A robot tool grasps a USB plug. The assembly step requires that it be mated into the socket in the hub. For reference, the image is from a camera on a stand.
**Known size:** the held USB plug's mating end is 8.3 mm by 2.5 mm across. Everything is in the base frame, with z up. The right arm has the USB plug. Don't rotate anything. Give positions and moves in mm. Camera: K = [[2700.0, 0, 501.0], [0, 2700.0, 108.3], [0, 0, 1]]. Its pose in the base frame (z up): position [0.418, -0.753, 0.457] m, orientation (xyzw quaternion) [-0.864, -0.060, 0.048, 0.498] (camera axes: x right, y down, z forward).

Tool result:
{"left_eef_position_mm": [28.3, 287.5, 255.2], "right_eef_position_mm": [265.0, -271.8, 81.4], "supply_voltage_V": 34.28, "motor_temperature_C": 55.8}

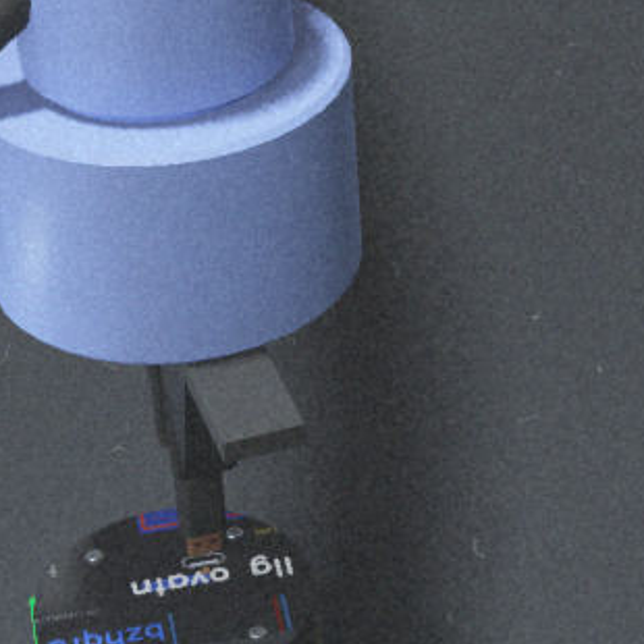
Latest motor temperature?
55.8 C
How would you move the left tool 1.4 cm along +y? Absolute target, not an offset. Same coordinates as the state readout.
[28.3, 301.5, 255.2]
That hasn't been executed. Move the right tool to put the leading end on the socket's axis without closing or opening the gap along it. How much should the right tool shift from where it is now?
[-1.4, 2.5, 0.0]
